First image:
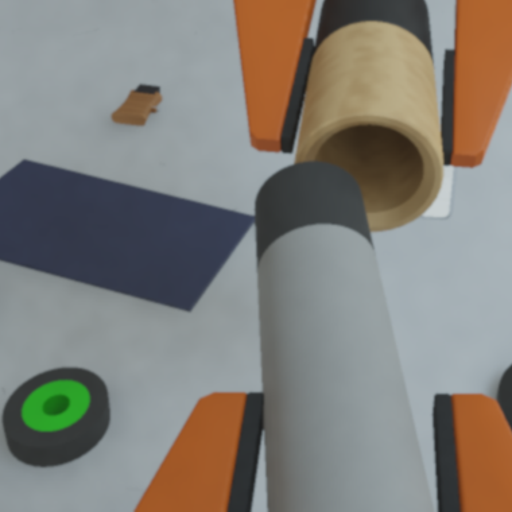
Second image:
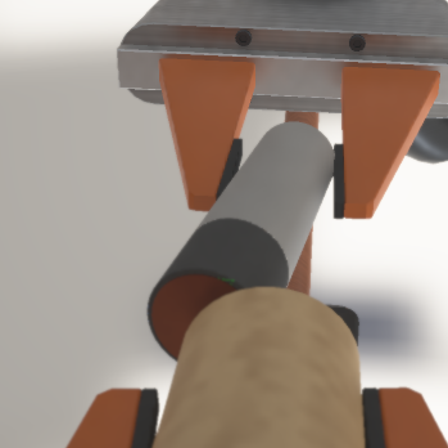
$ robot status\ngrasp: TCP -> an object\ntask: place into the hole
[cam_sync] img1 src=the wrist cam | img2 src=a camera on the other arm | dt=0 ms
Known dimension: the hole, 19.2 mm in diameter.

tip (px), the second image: [204, 323]
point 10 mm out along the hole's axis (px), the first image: [367, 214]
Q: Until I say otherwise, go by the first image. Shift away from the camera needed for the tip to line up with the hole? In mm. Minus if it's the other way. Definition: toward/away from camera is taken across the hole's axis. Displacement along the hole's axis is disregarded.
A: -4
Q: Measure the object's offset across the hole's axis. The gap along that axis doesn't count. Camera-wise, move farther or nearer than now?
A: Nearer
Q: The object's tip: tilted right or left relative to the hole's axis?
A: left
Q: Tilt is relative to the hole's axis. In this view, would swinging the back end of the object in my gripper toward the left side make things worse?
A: No
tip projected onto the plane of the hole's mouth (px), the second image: [200, 336]
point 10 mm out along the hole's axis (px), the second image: [274, 320]
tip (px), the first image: [308, 203]
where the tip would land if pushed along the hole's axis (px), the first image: [310, 192]
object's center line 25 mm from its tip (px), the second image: [249, 243]
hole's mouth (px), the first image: [368, 176]
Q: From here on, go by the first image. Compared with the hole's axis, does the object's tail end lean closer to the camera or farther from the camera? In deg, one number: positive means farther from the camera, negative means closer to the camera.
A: -1
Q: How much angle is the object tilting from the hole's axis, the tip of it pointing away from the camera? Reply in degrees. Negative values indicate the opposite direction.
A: +1
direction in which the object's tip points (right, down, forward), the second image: [-0.20, 0.33, -0.92]
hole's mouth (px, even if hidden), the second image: [270, 362]
